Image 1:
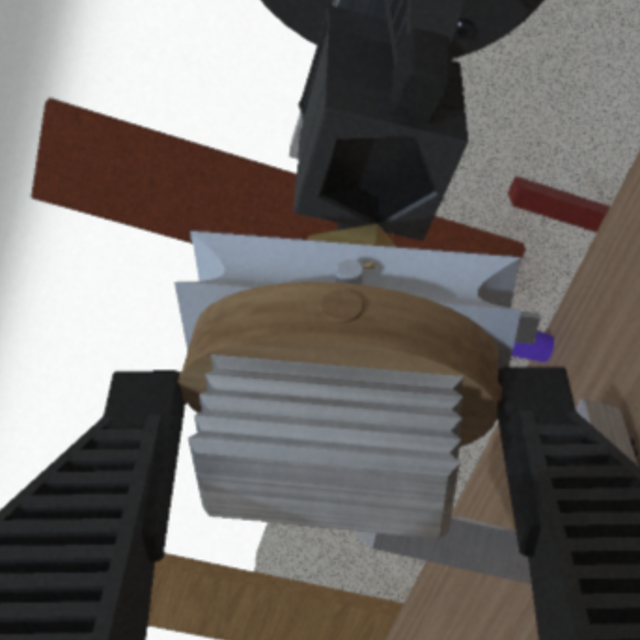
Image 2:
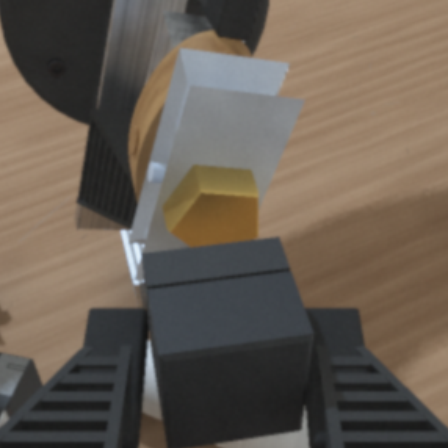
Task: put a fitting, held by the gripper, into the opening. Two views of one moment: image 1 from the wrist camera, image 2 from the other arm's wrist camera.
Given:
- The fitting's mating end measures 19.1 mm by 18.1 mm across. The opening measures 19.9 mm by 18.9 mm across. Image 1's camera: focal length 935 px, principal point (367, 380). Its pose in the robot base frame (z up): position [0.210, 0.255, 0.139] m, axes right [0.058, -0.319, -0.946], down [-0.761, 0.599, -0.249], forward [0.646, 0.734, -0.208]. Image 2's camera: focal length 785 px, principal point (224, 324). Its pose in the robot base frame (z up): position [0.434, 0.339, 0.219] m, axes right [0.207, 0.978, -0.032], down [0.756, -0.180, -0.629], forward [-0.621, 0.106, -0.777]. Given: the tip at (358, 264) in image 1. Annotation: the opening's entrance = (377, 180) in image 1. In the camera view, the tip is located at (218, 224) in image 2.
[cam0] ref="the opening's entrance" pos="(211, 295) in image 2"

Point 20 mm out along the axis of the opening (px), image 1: (378, 262)
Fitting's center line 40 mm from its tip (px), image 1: (327, 461)
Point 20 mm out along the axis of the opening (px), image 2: (194, 225)
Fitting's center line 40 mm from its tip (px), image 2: (184, 98)
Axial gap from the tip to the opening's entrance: 17 mm
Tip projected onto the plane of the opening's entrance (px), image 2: (235, 283)
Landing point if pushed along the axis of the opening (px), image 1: (359, 196)
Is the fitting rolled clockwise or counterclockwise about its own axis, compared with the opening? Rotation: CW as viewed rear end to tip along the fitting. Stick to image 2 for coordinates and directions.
Counterclockwise
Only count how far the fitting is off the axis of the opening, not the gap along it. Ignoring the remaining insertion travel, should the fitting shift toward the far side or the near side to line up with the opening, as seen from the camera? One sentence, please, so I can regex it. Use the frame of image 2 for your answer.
It should shift toward the far side.
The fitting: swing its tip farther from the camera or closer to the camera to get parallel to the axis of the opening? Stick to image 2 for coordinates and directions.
Closer
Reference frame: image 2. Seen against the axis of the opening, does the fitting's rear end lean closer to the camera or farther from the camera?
Closer
